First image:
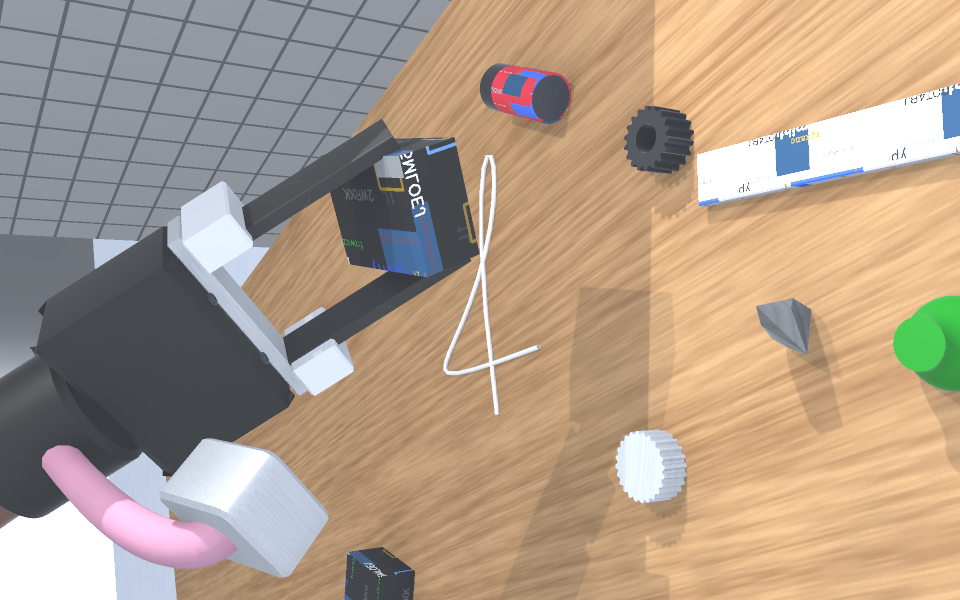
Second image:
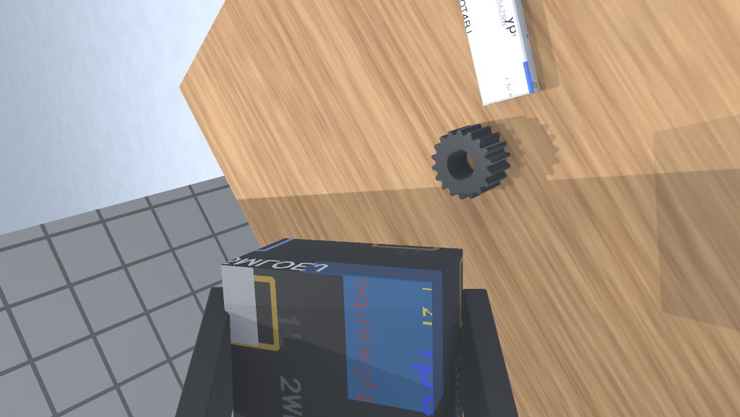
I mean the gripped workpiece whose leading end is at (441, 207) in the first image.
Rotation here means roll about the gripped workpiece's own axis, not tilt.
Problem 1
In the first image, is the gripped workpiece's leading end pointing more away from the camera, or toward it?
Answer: Toward

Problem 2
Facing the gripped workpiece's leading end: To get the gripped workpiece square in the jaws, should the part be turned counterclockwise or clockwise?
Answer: Counterclockwise

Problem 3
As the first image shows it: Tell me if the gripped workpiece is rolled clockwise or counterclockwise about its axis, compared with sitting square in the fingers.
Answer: Clockwise
